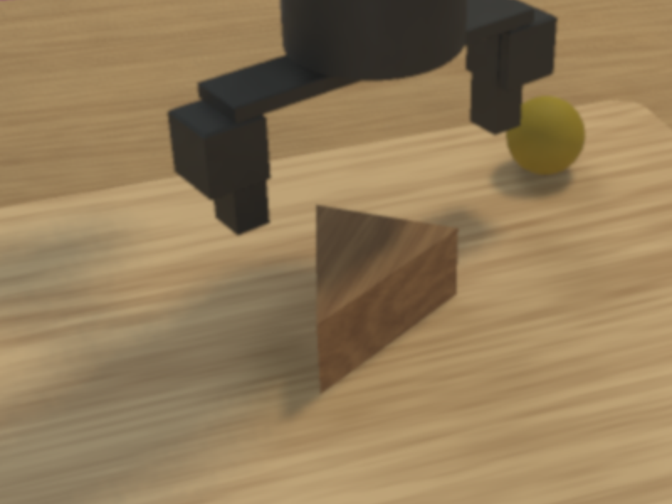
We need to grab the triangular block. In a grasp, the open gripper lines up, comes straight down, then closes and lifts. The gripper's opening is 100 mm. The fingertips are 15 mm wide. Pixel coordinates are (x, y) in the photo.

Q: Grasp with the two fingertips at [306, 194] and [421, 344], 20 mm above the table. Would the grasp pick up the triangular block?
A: Yes
